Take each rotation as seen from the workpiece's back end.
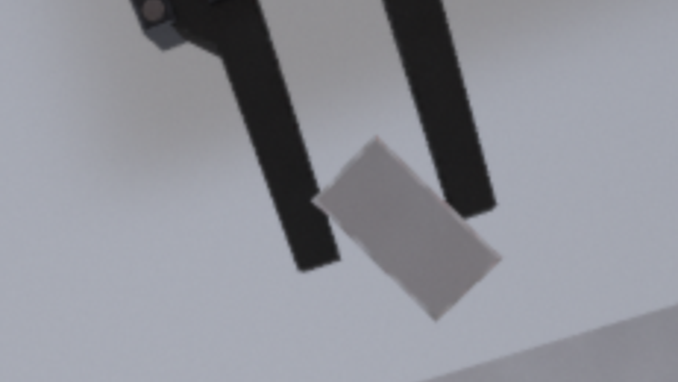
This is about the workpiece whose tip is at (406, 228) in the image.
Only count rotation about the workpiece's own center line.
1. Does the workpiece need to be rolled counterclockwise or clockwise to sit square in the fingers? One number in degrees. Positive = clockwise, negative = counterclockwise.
-27.2
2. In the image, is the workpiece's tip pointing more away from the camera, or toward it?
Toward
